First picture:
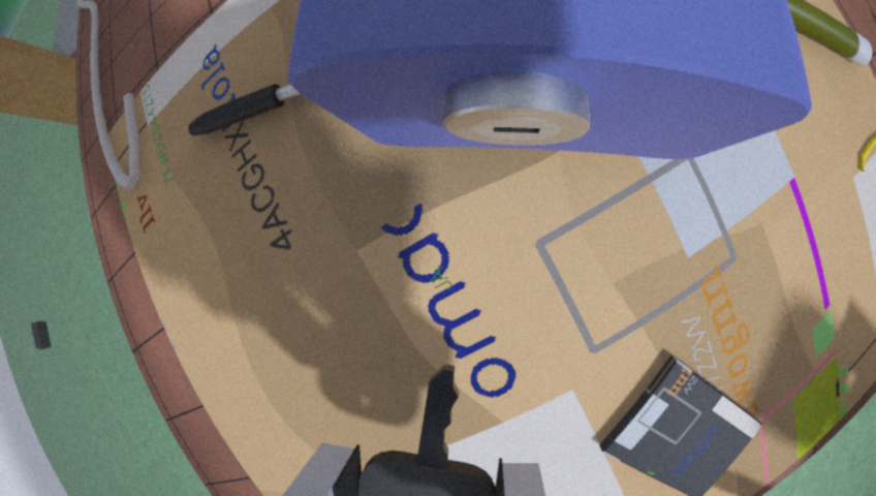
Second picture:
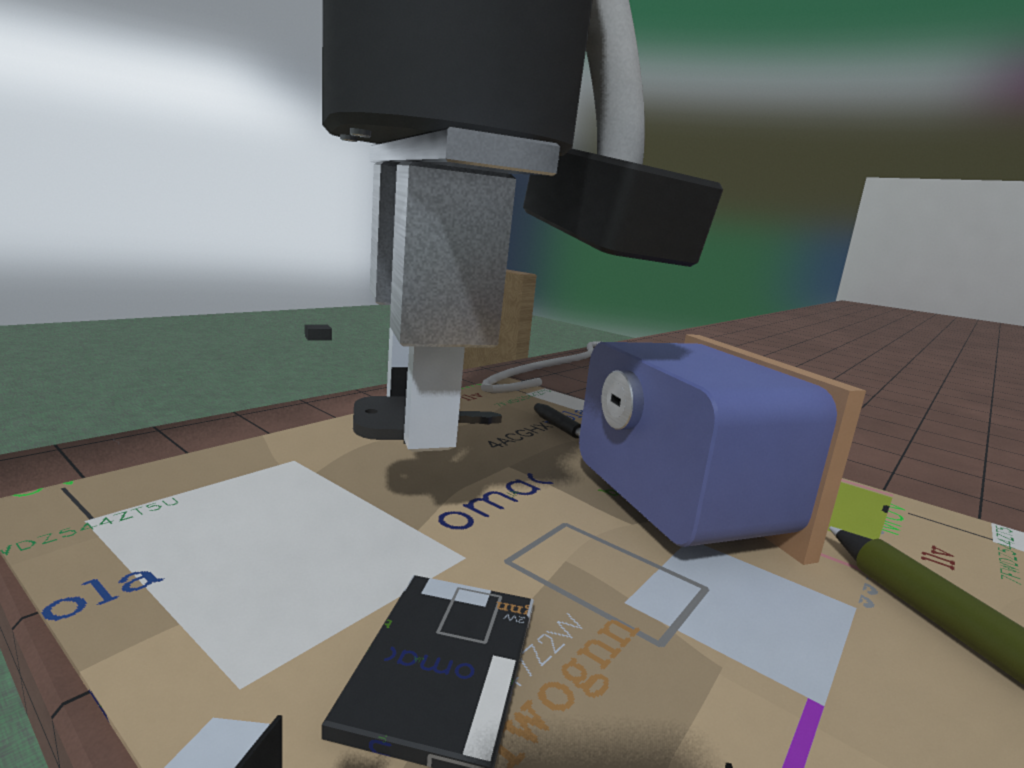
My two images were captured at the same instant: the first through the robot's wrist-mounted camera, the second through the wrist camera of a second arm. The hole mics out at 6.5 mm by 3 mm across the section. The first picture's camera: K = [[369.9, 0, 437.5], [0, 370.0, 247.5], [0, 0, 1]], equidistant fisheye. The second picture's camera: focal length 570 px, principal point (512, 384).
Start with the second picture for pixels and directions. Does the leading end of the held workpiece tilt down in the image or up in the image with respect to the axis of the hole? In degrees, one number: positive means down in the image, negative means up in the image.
2.6
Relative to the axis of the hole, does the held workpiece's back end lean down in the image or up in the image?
Up
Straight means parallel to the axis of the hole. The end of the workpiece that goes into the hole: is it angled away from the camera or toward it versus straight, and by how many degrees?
Toward the camera, 5.8°
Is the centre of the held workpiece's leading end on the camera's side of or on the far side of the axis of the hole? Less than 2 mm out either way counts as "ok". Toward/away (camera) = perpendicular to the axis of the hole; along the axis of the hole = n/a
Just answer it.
Far side
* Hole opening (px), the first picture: (516, 129)
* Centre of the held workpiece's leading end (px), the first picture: (449, 367)
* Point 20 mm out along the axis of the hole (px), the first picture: (512, 273)
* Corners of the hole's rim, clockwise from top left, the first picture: (493, 126), (540, 128), (538, 133), (493, 131)
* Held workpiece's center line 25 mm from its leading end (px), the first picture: (430, 477)
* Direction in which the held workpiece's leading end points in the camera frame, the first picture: [0.14, -0.99, -0.07]
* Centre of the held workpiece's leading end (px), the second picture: (501, 418)
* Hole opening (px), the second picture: (615, 400)
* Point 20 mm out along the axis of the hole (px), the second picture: (563, 401)
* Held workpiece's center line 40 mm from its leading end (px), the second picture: (380, 416)
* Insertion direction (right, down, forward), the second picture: [0.94, -0.01, 0.35]
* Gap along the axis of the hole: 38 mm
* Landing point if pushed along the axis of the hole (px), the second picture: (599, 415)
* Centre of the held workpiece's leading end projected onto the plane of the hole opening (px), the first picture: (457, 142)
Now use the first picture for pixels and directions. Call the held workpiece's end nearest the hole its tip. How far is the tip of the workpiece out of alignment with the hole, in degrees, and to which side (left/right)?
6.4 degrees, right
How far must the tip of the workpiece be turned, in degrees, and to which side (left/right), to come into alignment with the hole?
6.4 degrees, left
